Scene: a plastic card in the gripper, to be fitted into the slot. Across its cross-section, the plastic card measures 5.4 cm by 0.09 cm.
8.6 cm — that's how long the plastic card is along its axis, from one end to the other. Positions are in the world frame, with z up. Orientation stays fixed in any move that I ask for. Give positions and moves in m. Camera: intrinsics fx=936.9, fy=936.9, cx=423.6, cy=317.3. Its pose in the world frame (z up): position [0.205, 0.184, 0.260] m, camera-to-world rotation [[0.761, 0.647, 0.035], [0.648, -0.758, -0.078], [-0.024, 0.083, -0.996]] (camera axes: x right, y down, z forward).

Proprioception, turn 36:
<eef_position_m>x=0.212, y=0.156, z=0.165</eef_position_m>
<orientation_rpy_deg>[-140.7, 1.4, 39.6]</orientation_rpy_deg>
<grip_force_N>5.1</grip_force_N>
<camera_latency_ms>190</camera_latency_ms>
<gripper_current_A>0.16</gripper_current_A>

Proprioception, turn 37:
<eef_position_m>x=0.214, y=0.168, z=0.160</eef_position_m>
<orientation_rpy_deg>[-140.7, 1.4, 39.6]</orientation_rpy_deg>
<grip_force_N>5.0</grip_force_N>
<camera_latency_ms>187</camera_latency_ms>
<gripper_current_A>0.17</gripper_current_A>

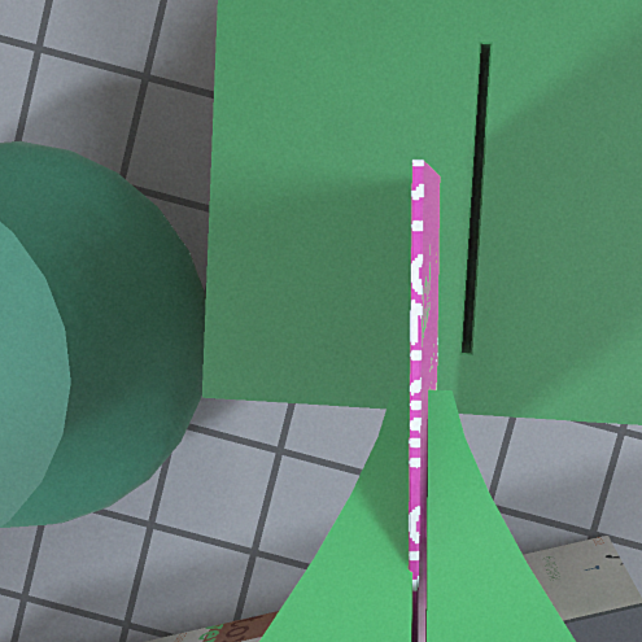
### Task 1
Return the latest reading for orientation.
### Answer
[-140.7, 1.4, 39.6]
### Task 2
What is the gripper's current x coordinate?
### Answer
0.214 m
